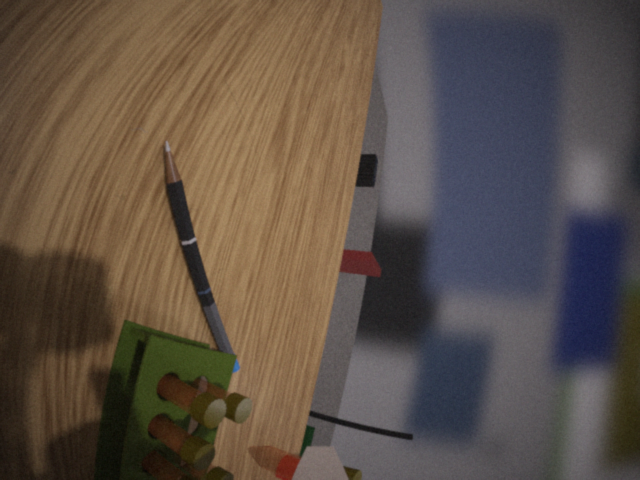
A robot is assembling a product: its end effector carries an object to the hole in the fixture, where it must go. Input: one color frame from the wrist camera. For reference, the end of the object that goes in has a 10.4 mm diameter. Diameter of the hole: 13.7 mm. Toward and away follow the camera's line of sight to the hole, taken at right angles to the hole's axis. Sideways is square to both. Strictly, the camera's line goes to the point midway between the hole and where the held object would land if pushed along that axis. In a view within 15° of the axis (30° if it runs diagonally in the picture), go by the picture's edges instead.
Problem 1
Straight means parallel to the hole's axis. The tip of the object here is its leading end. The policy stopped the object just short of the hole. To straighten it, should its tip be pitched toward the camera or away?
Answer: Its tip should be pitched toward the camera.
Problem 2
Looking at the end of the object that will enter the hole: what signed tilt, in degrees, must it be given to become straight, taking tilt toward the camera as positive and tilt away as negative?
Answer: 10°
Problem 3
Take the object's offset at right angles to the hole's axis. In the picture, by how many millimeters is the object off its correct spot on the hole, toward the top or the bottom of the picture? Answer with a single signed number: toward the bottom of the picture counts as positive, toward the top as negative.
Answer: -3.4 mm
